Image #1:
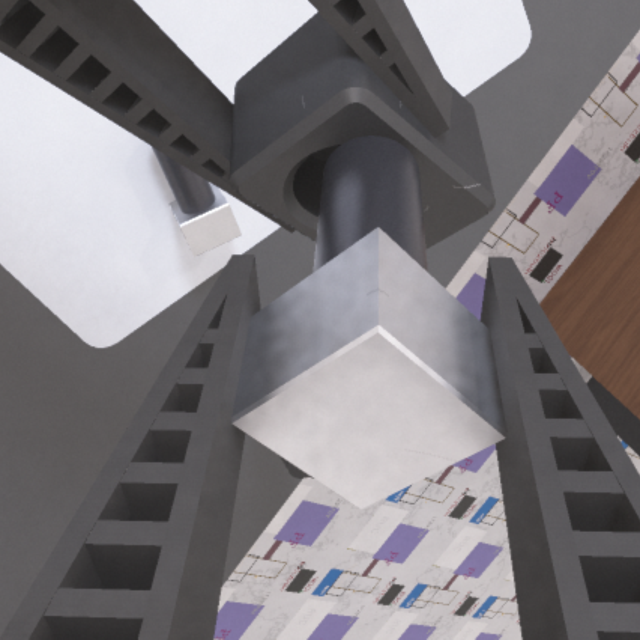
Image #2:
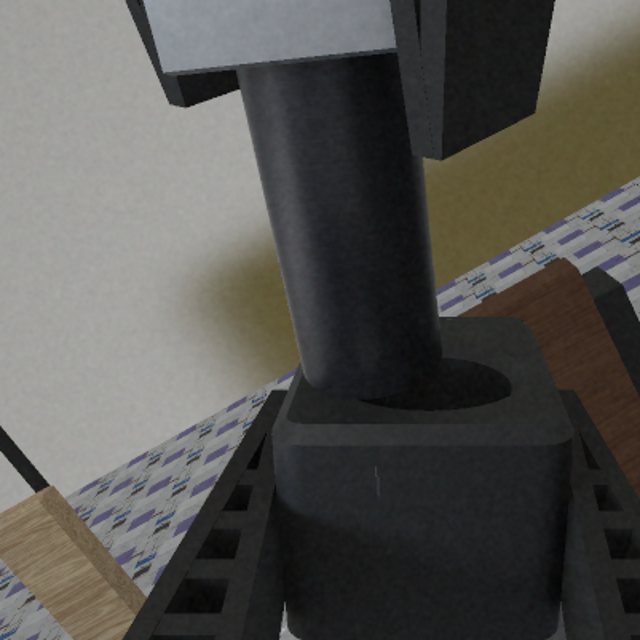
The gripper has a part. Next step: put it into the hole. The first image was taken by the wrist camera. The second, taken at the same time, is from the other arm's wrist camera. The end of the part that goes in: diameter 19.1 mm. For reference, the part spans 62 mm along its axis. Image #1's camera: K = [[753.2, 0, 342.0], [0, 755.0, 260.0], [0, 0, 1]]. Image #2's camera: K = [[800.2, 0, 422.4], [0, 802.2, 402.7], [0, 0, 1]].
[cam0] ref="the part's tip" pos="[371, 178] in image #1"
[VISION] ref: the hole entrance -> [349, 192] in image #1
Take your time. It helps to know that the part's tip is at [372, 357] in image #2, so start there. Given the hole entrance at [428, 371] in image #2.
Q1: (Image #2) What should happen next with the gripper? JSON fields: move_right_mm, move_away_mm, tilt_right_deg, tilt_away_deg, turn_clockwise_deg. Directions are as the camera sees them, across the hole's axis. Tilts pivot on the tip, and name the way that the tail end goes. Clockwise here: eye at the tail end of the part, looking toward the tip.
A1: {"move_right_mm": 7.8, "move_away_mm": 2.2, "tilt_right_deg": 6, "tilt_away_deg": 13, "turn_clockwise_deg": 0}
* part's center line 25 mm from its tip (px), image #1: [370, 257]
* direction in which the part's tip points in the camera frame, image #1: [0.04, -0.63, 0.78]
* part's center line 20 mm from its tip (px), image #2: [350, 220]
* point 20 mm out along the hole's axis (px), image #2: [429, 228]
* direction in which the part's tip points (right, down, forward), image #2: [0.10, 0.80, 0.59]
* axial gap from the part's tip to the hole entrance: 2.9 mm
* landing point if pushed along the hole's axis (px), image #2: [372, 377]
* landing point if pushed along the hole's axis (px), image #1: [370, 167]
